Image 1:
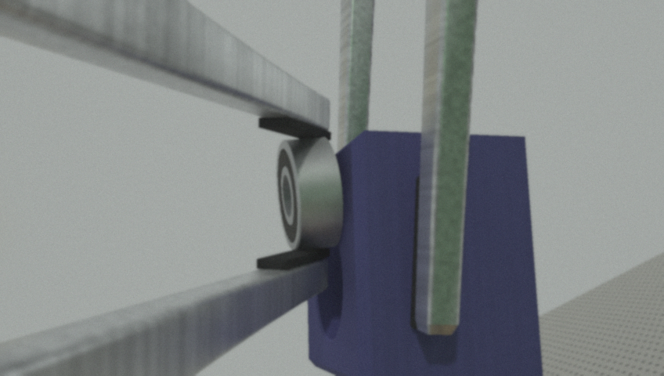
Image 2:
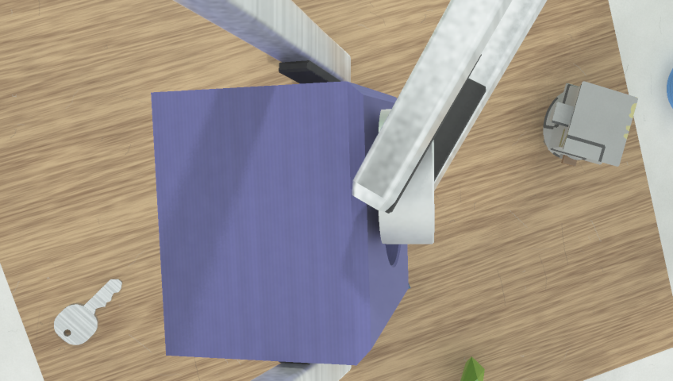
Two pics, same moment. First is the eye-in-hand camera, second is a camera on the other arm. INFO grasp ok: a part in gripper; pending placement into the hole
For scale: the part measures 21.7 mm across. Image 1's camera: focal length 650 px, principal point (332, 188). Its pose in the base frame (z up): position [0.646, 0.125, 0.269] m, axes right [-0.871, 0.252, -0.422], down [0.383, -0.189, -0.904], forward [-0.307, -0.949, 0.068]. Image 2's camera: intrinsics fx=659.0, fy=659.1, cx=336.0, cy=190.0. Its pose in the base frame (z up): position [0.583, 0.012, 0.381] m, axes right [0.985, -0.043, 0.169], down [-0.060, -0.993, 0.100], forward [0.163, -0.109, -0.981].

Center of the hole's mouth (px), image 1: (327, 284)
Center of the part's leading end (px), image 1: (327, 191)
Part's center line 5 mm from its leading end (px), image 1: (302, 194)
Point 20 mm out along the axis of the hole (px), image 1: (228, 286)
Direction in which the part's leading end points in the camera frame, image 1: [0.96, -0.10, 0.25]
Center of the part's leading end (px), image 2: (382, 176)
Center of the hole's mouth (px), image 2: (393, 206)
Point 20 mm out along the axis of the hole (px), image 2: (502, 205)
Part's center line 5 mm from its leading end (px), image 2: (413, 176)
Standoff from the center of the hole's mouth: 1.3 mm
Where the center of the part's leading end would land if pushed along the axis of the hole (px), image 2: (374, 176)
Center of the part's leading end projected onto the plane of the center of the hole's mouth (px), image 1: (334, 191)

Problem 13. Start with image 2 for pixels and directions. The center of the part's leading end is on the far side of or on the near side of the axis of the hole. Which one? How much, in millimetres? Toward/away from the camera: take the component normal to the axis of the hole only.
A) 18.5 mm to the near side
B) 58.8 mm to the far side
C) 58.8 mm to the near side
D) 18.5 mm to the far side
A

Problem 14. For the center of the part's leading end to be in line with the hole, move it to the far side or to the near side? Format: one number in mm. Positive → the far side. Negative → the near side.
+18.5

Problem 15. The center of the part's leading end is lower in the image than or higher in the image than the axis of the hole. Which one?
Higher

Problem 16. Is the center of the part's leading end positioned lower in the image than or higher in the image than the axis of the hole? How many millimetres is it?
5.3 mm higher

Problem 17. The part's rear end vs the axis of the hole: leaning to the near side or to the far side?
Far side

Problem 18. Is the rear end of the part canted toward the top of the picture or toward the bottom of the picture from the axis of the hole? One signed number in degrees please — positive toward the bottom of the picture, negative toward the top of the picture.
+0.5

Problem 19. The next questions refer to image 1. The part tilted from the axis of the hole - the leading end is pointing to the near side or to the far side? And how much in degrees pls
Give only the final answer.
0.5° to the near side

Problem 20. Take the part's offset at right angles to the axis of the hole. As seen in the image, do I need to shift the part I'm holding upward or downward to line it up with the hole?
downward

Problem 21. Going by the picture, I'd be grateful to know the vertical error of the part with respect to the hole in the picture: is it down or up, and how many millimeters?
Up, 18.4 mm

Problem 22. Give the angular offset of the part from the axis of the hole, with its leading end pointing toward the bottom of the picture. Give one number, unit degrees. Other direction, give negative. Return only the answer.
-6.3
